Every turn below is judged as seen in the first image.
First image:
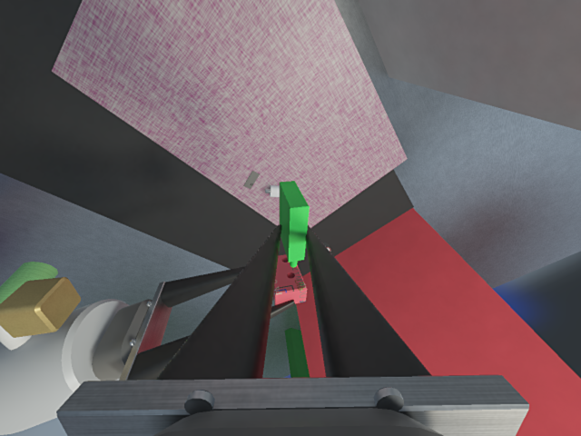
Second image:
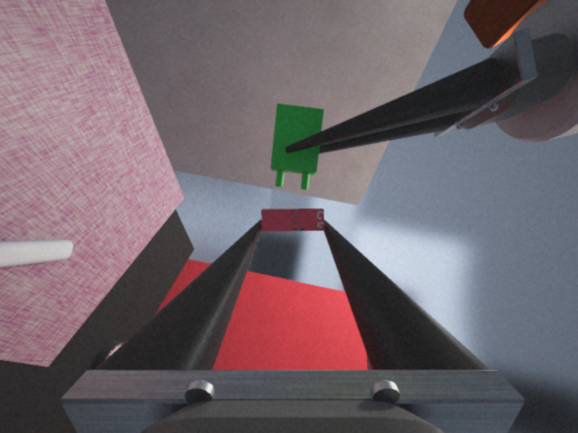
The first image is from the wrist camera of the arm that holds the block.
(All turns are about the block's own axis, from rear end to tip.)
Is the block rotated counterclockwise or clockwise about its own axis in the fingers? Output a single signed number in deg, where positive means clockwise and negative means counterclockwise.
-14
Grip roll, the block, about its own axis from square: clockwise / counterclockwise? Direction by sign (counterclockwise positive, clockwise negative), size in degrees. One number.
14
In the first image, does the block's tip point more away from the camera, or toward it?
Away
